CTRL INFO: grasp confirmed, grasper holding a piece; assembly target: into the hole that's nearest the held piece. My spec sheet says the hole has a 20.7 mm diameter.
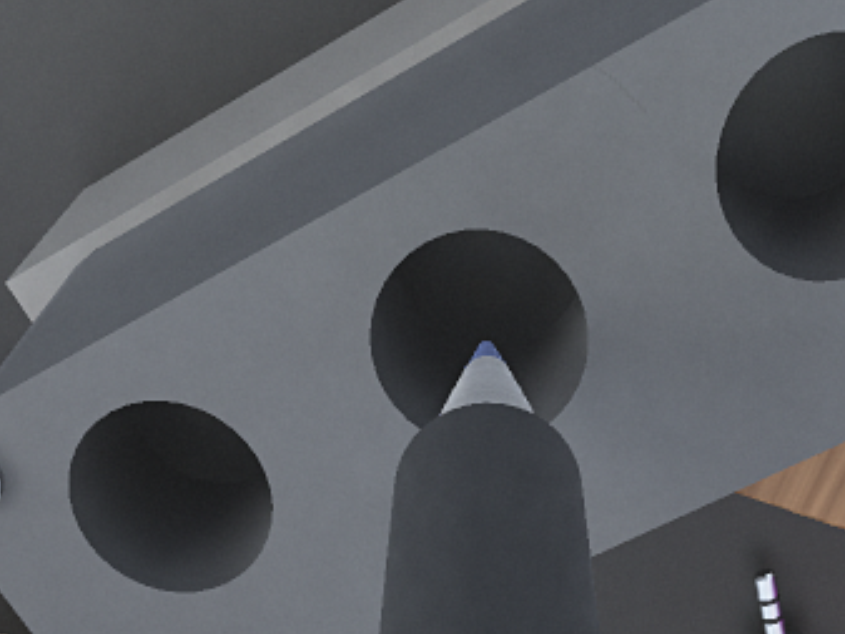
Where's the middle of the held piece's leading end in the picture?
(486, 348)
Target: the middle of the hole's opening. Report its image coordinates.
(479, 342)
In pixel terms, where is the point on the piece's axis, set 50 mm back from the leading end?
(489, 594)
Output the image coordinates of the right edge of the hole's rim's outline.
(587, 357)
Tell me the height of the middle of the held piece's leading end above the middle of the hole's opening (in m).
0.002 m
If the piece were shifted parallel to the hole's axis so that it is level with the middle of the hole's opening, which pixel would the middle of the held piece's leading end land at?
(487, 340)
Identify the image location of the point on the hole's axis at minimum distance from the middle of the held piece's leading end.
(478, 350)
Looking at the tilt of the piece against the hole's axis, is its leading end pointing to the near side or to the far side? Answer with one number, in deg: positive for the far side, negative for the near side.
0.8
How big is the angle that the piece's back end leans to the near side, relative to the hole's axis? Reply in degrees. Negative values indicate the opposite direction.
0.8
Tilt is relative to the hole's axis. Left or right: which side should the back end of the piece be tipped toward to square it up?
Left
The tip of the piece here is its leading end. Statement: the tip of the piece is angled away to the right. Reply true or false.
false
